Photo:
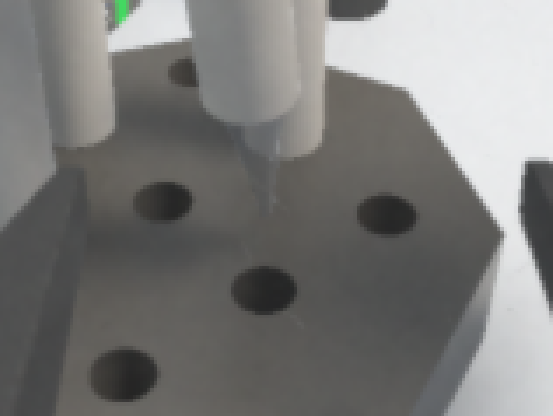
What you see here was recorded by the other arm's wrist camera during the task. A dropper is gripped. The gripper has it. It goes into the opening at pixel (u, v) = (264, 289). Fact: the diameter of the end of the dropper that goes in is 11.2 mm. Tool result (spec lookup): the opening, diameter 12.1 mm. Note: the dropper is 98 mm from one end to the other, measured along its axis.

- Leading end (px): [266, 211]
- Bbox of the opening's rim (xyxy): [231, 266, 297, 314]
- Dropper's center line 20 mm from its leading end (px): [256, 131]
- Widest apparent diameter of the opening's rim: 66 px
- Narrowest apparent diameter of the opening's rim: 48 px
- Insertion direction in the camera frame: [0.01, 0.74, 0.67]
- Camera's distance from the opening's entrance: 20.3 cm
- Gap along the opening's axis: 8 mm
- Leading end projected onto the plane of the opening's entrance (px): [266, 243]
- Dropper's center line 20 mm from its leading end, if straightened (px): [266, 126]
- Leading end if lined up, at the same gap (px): [264, 257]

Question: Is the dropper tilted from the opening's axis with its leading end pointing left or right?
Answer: Right

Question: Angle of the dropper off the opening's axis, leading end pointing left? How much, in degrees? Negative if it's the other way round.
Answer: -5

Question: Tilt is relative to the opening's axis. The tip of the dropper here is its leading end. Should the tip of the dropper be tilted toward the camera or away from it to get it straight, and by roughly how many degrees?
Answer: Toward the camera, 4°

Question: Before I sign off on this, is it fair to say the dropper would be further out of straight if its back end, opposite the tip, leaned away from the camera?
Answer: No

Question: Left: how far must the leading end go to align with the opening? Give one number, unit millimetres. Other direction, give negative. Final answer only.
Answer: 1

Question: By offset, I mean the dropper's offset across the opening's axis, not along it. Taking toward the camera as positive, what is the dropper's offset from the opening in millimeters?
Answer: -12 mm
